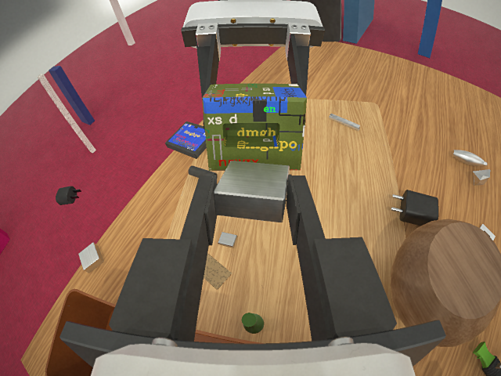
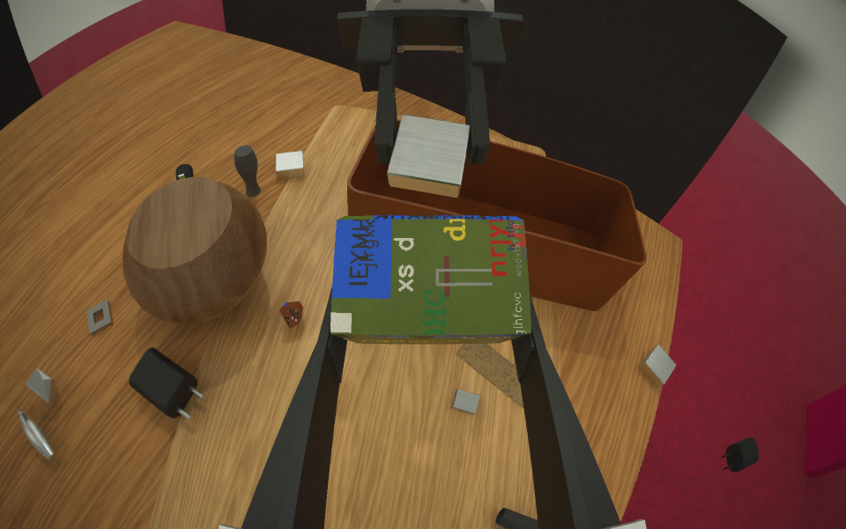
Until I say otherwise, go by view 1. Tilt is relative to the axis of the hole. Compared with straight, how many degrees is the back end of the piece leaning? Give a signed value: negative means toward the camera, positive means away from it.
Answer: -3°
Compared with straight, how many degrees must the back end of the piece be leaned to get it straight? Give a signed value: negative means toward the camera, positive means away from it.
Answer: +3°
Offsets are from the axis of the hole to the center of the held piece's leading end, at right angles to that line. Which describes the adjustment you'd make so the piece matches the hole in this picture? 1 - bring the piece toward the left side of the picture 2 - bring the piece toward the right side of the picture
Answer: 1
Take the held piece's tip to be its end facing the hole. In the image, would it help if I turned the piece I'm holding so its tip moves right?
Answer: No
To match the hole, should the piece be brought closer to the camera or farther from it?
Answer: Closer
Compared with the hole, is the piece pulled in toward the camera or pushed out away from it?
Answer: Pushed out
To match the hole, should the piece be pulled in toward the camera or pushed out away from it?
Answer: Pulled in
